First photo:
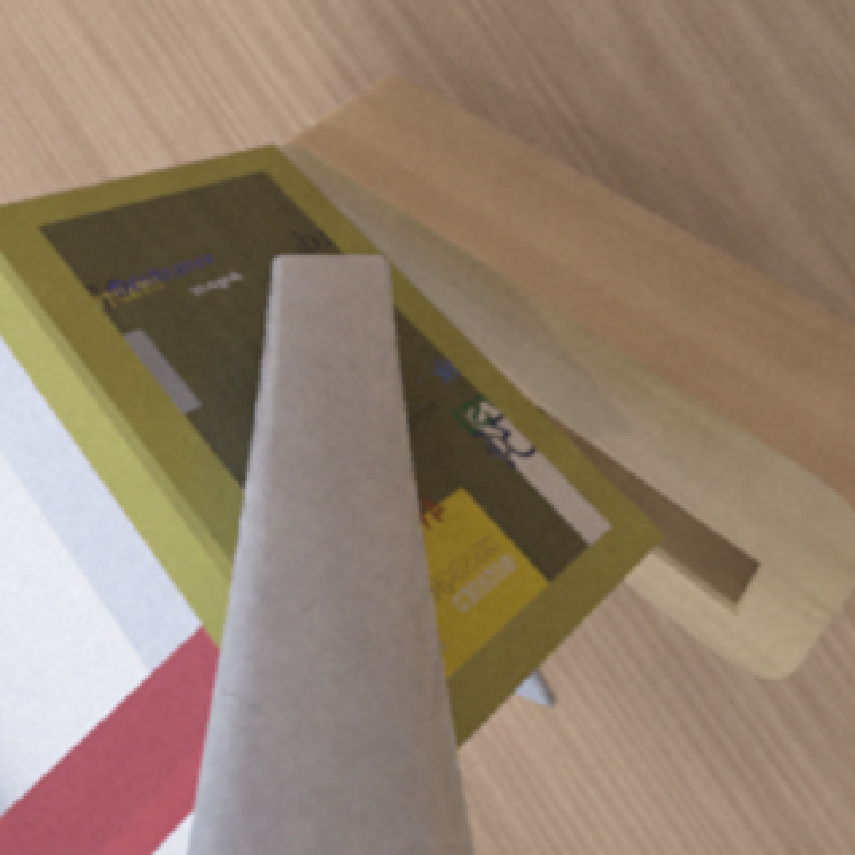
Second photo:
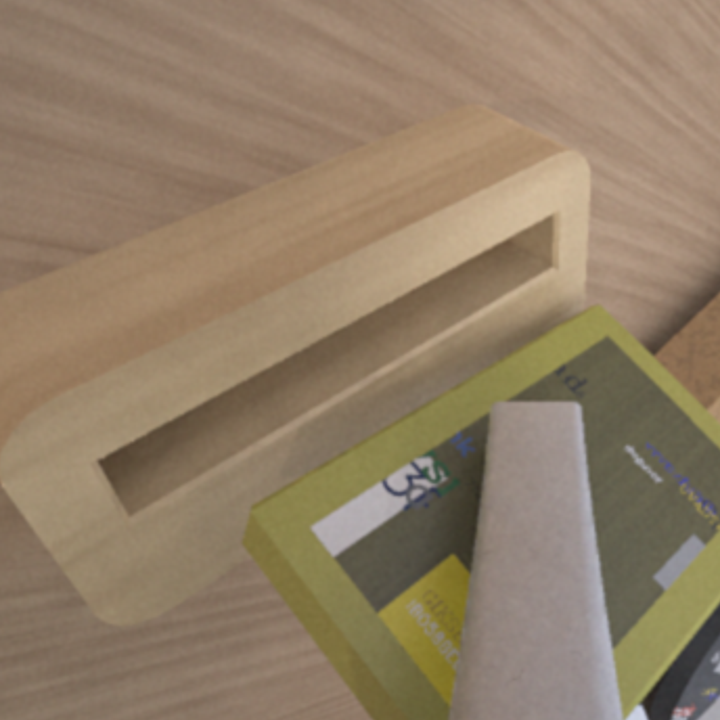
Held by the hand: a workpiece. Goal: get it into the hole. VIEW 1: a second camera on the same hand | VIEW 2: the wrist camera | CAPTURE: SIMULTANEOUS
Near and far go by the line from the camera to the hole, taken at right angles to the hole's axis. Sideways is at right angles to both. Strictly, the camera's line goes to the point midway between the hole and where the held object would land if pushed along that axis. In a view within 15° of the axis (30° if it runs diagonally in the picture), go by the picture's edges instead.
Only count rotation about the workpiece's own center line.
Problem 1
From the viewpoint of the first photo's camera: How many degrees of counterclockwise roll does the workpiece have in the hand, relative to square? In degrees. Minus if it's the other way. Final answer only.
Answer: -10
